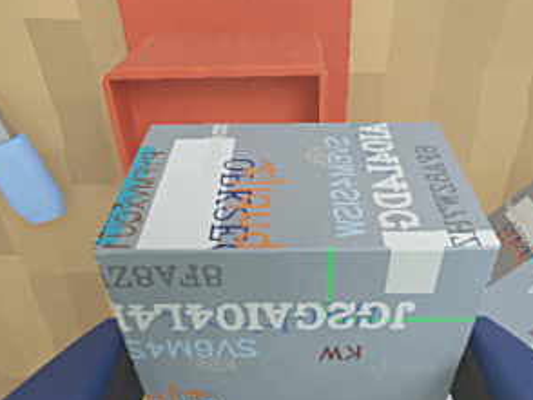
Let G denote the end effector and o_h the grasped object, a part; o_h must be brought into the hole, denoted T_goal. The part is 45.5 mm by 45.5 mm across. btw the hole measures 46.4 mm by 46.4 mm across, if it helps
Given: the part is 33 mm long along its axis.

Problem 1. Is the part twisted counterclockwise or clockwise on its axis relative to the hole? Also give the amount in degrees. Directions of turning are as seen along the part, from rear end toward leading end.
clockwise, 1 degree
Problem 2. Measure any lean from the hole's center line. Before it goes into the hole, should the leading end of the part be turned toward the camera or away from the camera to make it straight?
away
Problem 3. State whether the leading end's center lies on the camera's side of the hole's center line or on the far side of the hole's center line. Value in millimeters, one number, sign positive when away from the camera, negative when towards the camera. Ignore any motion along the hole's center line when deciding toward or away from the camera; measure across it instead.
-5
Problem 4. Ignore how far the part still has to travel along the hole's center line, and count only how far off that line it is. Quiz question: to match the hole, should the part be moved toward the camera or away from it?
Away from it
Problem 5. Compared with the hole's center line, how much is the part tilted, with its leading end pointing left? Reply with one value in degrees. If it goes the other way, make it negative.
1
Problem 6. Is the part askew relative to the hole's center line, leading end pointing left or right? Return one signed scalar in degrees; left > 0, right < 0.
1
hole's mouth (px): (225,177)
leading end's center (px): (294,238)
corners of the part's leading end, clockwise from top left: (151,124), (436,121), (397,320), (193,323)
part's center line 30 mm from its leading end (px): (296,359)
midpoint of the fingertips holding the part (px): (296,338)
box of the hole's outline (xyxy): [108, 74, 319, 257]
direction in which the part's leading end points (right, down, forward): [-0.01, -0.69, 0.72]
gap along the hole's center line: 34 mm
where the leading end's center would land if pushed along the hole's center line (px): (294,167)
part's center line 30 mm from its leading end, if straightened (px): (295,346)
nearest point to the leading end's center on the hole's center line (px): (205,250)
